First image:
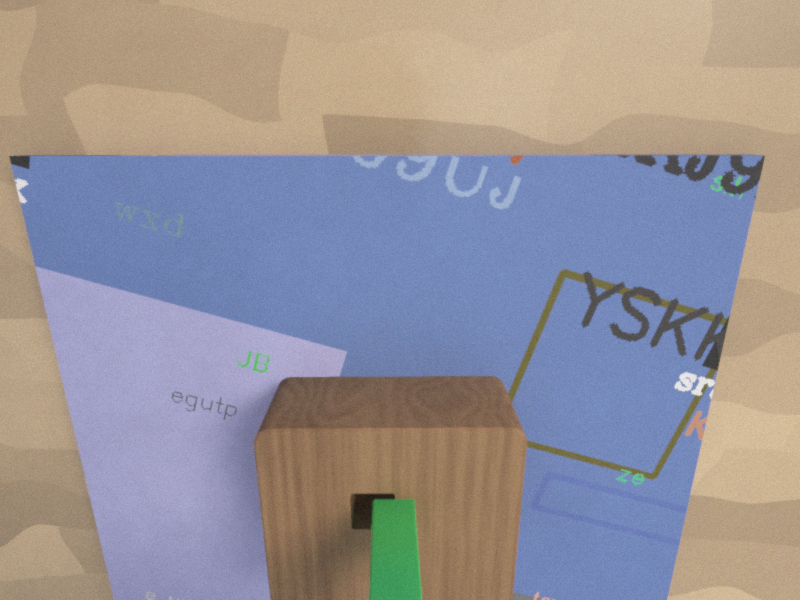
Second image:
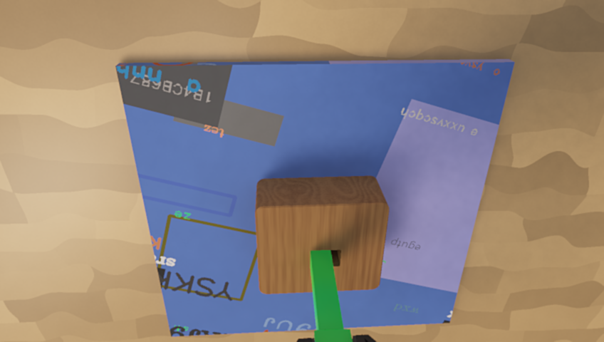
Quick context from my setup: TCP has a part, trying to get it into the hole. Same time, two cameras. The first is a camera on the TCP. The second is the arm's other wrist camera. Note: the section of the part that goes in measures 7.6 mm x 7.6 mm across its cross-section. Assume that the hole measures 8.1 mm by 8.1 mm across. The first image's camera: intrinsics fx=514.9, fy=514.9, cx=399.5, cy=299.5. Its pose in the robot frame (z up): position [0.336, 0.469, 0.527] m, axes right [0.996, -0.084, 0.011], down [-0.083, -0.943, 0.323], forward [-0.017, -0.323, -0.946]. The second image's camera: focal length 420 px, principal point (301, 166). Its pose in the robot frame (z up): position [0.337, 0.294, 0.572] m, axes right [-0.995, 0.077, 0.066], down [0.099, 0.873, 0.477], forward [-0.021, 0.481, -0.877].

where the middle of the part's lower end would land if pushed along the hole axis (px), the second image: (320, 257)
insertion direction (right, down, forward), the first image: [-0.01, -0.32, 0.95]
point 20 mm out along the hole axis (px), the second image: (337, 298)
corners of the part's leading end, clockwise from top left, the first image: (372, 498), (414, 498), (414, 532), (373, 533)

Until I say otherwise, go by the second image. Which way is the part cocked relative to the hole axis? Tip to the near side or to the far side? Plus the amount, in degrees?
1° to the near side
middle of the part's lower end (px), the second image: (320, 257)
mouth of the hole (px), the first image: (372, 511)
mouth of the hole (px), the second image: (330, 258)
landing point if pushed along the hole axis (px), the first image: (393, 514)
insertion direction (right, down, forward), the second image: [-0.07, -0.48, 0.88]

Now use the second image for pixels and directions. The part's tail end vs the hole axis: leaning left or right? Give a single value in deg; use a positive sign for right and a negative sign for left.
-1

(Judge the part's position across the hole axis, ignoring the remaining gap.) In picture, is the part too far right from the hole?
No

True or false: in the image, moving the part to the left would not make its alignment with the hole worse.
False
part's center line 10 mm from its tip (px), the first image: (394, 558)
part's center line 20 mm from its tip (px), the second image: (325, 298)
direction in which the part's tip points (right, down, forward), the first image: [-0.02, -0.31, 0.95]

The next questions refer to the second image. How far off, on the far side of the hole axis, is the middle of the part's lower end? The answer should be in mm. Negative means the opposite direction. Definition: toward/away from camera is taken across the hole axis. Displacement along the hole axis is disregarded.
-1

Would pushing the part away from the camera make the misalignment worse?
No
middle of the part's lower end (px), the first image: (393, 515)

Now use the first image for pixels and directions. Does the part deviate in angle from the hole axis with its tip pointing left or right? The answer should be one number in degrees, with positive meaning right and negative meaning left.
-1

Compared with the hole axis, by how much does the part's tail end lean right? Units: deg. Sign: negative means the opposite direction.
1
